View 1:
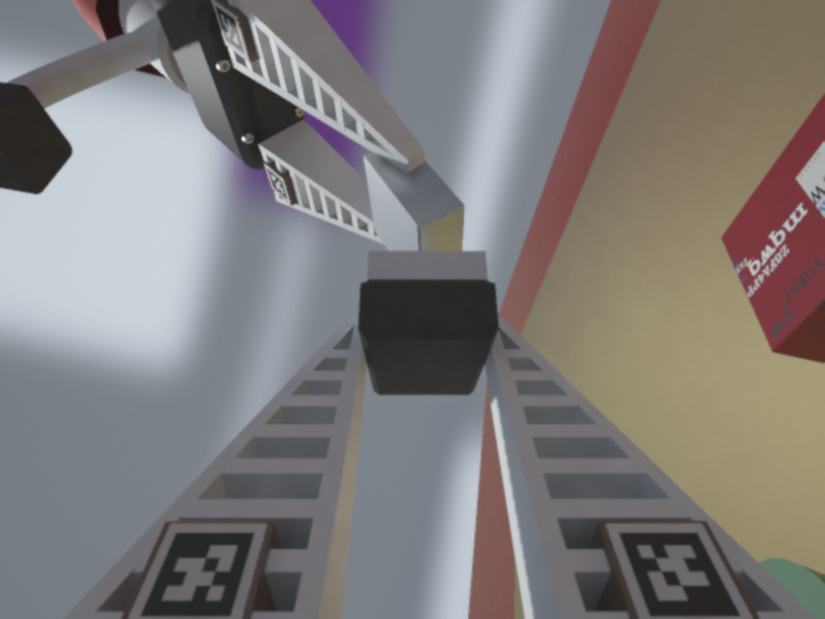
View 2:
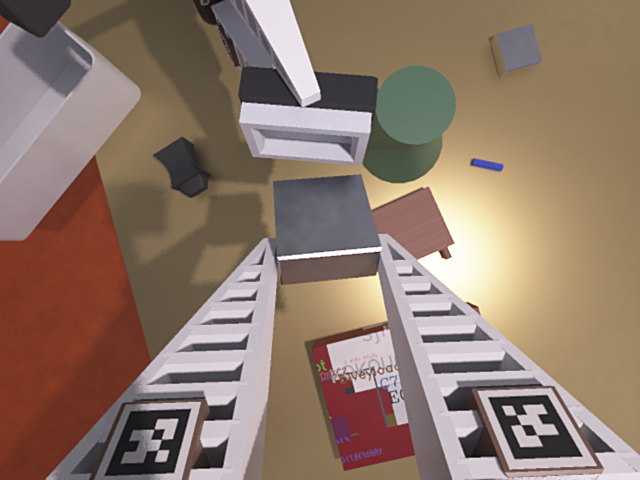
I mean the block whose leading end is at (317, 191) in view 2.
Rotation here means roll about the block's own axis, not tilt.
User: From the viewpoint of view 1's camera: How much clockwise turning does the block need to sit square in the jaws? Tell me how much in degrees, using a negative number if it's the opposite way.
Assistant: +1

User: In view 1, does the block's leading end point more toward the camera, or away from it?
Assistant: toward

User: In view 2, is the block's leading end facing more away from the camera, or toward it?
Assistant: away
